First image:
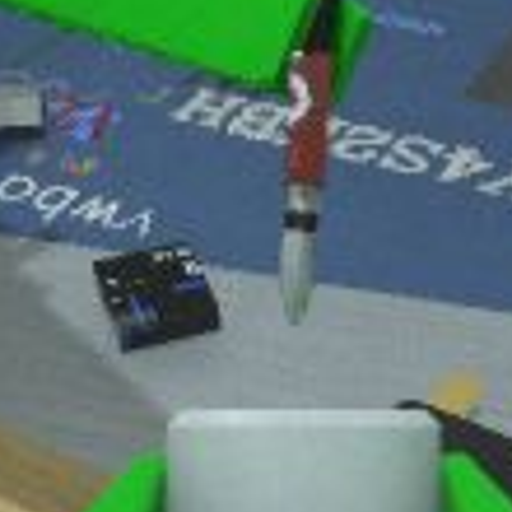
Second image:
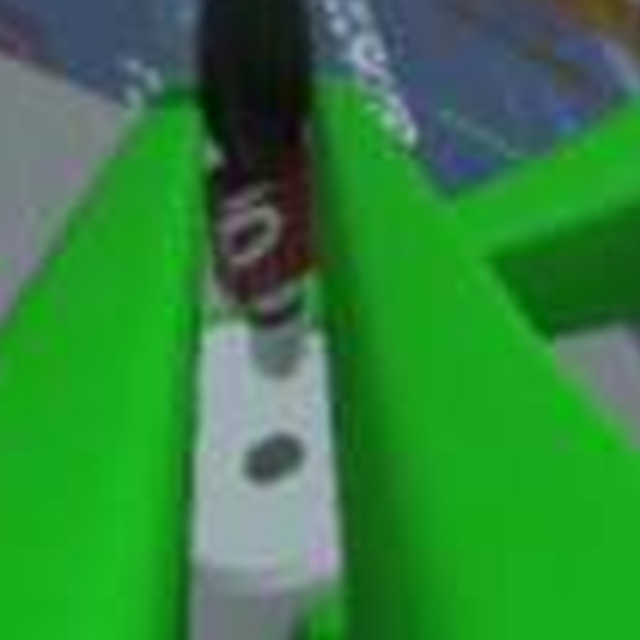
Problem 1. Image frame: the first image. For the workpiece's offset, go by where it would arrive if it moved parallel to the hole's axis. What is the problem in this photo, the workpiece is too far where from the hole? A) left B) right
B

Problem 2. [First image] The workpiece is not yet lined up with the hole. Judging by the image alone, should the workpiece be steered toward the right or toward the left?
Toward the left

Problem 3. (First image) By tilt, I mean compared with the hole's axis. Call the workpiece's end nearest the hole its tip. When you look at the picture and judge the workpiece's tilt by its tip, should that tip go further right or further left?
The tip should go further right.

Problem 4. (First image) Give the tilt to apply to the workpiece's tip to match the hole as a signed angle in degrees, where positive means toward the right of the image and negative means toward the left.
+4°

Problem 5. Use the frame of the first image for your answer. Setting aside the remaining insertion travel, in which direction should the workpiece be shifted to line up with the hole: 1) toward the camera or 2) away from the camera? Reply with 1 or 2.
2

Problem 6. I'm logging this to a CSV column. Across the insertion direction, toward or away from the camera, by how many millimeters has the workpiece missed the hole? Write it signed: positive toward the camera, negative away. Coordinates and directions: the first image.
2.7
